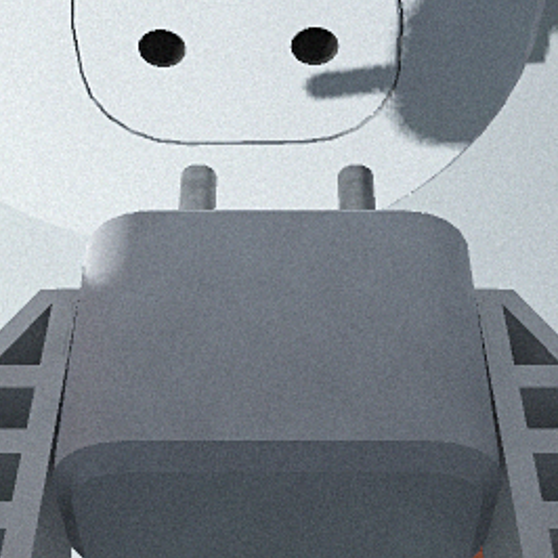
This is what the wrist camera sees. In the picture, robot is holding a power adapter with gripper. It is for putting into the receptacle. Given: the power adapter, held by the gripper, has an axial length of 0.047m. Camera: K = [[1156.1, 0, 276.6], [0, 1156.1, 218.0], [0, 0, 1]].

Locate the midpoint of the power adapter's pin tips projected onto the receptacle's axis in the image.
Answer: (234, 117)
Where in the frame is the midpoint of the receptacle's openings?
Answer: (238, 47)
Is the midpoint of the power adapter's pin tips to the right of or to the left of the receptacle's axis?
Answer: right
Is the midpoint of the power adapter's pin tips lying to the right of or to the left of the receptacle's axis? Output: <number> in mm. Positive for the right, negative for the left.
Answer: 5.4
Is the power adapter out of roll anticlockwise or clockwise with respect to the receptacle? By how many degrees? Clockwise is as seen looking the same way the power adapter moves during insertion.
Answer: 2 degrees clockwise
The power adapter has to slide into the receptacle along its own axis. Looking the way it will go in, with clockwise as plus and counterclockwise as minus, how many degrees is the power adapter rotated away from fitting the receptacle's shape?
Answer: +2°
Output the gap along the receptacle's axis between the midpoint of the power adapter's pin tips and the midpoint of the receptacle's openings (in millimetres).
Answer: 13.3
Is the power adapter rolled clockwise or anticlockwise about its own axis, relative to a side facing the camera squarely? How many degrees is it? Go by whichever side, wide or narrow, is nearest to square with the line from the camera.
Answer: 0 degrees
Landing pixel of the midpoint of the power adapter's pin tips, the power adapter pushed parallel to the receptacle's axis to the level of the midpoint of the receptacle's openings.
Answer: (278, 103)
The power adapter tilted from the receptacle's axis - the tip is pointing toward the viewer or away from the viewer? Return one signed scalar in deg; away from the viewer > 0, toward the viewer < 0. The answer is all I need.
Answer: -1
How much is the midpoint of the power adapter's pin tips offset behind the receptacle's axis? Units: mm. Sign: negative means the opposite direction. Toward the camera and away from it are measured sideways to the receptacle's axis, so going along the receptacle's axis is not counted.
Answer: 8.8
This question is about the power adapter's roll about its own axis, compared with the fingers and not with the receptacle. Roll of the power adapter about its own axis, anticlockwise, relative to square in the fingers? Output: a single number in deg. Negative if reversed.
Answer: 0
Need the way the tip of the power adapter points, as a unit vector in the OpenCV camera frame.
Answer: [0.00, -0.74, 0.68]
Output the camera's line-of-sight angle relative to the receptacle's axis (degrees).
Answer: 38
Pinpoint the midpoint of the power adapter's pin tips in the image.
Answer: (277, 174)
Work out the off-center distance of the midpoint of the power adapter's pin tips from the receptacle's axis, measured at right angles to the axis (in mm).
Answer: 10.3
